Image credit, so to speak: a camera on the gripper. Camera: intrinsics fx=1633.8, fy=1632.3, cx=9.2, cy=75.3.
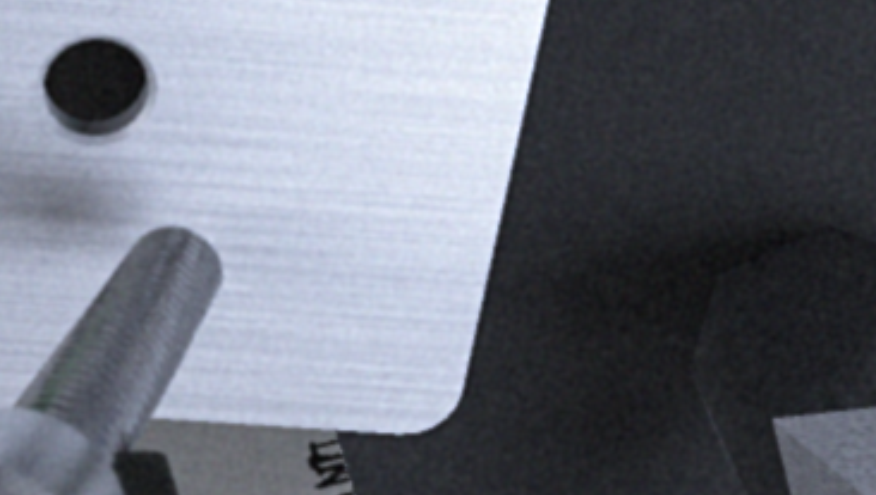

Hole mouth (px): (96, 90)
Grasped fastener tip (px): (176, 269)
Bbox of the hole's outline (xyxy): [42, 41, 150, 139]
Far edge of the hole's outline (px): (104, 138)
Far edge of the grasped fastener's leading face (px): (180, 314)
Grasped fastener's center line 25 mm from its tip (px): (122, 353)
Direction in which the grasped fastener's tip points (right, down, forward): [0.32, -0.25, 0.91]
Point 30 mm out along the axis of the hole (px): (110, 204)
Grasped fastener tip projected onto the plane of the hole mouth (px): (167, 221)
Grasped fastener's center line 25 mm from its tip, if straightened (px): (198, 388)
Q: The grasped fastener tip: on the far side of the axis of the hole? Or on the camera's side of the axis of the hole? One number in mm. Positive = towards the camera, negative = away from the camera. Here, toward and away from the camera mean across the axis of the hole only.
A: -19
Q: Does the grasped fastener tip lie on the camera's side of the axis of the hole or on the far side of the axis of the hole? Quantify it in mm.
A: 19 mm to the far side
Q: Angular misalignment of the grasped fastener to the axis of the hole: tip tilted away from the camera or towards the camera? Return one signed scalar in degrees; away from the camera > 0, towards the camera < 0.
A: 11
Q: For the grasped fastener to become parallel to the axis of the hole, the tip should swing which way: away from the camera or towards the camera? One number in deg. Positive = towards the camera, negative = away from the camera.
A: 11
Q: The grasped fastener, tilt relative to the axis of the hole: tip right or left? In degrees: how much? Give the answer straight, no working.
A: 17° right
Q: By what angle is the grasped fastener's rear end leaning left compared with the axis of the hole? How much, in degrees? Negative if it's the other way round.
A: 17
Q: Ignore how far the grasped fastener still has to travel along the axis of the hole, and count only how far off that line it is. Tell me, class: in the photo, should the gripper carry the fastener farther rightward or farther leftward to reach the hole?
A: It should carry it farther leftward.
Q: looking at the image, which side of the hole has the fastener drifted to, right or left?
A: right
